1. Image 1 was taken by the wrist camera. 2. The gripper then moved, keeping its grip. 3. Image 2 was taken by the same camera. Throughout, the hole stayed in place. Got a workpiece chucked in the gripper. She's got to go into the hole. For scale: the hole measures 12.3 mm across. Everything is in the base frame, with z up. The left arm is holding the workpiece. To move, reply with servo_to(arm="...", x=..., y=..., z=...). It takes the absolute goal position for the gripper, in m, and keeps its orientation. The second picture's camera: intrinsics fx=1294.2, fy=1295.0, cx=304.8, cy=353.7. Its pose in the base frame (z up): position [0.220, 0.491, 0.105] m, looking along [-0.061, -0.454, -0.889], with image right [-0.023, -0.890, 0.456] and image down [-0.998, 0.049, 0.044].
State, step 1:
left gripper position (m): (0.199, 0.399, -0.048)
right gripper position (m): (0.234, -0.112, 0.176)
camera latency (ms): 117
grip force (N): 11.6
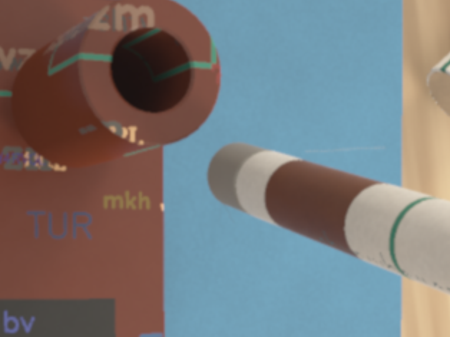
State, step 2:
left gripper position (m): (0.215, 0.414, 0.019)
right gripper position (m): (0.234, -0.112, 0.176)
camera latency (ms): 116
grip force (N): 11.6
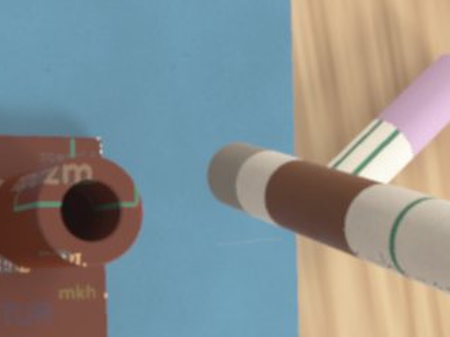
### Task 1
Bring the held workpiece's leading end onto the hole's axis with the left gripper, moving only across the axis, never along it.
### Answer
servo_to(arm="left", x=0.213, y=0.414, z=0.019)
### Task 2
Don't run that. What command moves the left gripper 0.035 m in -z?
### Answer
servo_to(arm="left", x=0.215, y=0.414, z=-0.016)
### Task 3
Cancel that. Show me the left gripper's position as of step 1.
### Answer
(0.199, 0.399, -0.048)
